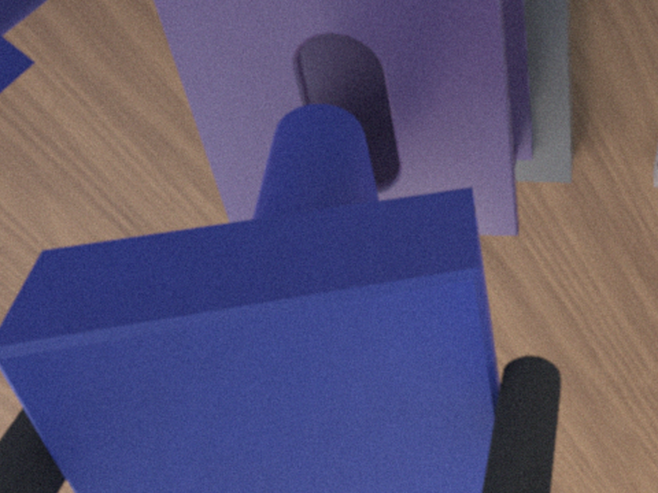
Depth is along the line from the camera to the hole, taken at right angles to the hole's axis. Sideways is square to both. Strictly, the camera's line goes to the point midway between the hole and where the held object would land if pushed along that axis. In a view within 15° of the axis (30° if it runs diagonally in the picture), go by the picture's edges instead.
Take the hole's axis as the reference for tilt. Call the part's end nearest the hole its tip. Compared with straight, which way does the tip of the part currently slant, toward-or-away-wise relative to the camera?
Away from the camera

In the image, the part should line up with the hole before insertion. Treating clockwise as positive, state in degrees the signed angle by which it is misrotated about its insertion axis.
-2°

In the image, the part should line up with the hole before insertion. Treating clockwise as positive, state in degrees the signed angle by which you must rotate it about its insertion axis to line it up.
+2°

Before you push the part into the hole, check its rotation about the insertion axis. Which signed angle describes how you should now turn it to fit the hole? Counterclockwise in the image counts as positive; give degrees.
-2°

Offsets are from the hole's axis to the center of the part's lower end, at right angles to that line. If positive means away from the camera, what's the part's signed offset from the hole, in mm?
+4.5 mm

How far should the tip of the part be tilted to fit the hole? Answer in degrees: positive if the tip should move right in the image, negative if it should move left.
+10°

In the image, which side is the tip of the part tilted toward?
Left

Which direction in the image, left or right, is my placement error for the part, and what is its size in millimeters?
Right, 2.9 mm

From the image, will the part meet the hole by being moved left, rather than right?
Yes
